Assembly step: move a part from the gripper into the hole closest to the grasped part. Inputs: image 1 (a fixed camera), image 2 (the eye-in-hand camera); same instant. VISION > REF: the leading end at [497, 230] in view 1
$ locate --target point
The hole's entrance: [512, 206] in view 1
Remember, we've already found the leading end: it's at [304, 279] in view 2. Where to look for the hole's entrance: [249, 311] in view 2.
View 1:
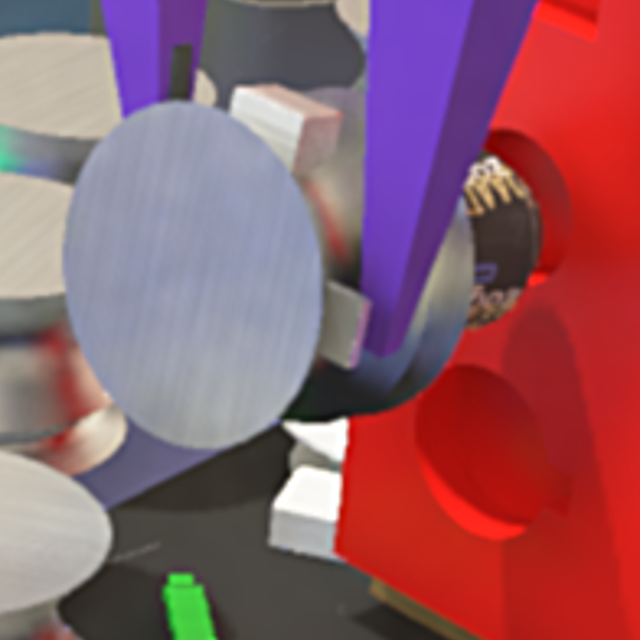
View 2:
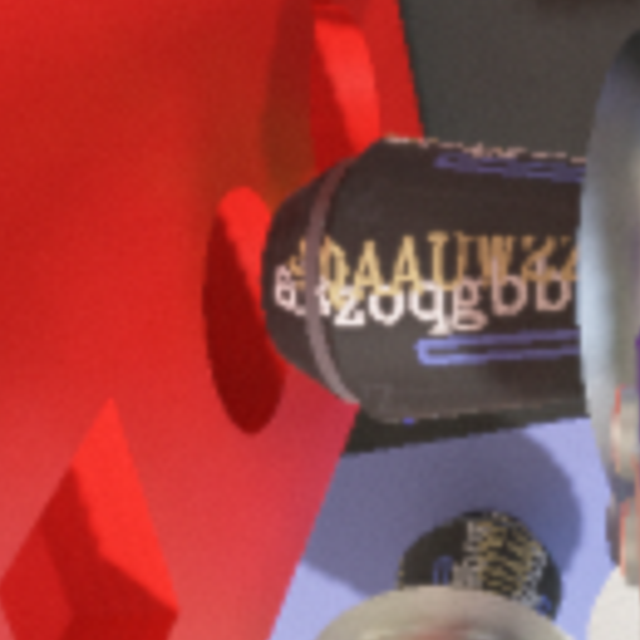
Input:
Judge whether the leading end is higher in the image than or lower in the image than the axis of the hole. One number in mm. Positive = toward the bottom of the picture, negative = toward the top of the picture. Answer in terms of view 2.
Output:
-3.5
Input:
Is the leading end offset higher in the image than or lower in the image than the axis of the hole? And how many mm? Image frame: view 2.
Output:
higher, 3.5 mm
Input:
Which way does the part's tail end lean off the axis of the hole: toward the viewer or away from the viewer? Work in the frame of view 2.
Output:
toward
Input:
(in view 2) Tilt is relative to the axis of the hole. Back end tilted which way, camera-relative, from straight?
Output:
Toward the camera.
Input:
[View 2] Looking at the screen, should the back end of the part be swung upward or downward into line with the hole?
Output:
upward
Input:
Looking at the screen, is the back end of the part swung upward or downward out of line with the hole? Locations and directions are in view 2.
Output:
downward
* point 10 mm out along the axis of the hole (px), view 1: [475, 218]
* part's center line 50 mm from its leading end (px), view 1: [322, 256]
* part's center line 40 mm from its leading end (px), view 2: [619, 278]
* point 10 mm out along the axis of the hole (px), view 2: [331, 307]
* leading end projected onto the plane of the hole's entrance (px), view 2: [250, 282]
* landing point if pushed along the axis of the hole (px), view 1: [521, 222]
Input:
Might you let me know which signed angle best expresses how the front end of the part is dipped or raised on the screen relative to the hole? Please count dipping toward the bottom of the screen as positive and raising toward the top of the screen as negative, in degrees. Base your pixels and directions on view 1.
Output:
+6.3°
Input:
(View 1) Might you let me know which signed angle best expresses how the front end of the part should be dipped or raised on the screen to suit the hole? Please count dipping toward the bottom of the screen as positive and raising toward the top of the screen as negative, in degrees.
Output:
-6.3°
